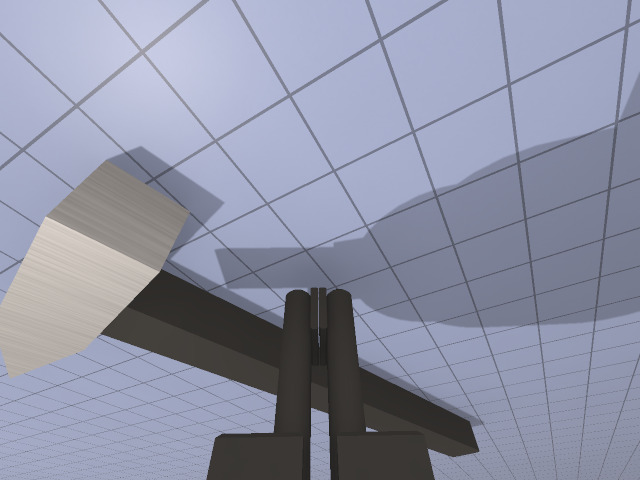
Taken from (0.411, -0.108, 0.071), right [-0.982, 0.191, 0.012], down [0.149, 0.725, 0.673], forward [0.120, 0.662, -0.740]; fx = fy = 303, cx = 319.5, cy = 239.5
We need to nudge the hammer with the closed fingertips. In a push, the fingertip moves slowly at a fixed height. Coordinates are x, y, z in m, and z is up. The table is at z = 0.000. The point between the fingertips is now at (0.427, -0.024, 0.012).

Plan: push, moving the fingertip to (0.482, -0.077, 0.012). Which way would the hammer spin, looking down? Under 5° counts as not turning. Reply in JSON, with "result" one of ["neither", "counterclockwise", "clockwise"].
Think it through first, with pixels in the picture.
The push goes from (318, 308) to (53, 210).
In the picture, it goes mostly left.
The center of mass is at (143, 308).
The push's line passes above the center of mass.
Pushing left, above the center of mass, turns it counterclockwise.
Answer: {"result": "counterclockwise"}
